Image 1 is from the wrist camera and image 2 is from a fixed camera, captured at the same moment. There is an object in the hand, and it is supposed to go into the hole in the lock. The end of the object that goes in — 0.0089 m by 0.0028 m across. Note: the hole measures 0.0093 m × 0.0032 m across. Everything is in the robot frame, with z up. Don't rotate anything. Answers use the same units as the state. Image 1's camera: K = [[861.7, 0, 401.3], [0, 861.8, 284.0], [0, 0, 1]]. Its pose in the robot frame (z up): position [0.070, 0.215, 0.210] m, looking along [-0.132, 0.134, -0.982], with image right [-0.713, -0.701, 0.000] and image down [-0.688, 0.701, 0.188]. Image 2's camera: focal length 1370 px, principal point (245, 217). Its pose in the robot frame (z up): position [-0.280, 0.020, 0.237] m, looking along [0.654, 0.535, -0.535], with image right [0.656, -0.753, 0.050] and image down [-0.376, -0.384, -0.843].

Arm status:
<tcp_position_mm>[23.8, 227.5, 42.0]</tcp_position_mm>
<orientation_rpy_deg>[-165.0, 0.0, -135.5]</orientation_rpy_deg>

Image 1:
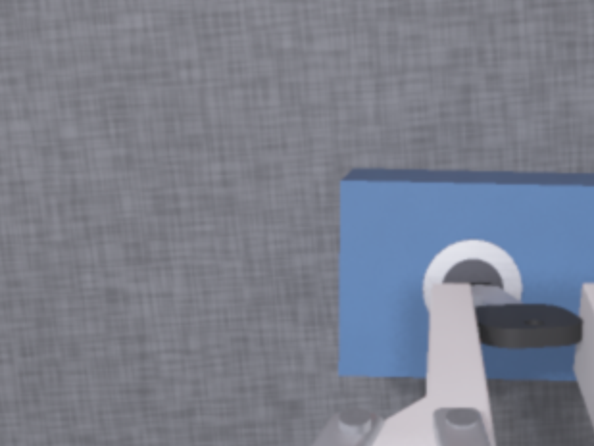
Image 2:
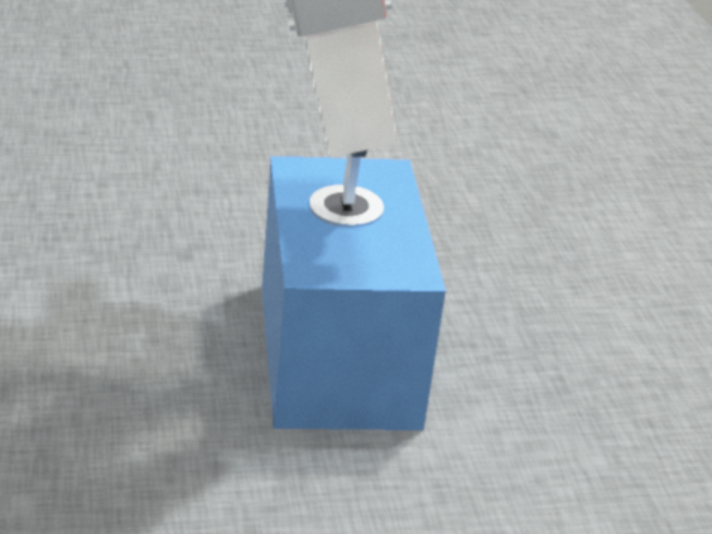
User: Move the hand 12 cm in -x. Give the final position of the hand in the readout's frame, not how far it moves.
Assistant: [-96.2, 227.5, 42.0]

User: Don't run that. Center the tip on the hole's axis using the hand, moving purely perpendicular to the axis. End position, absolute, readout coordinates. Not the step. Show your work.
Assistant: Now at [23.8, 227.5, 42.0]
Move by [0.6, 0.5, 0.0]
x: 23.8 + 0.6 = 24.4
y: 227.5 + 0.5 = 228.0
z: 42.0 + 0.0 = 42.0
Answer: [24.4, 228.0, 42.0]

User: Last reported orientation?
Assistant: [-165.0, 0.0, -135.5]
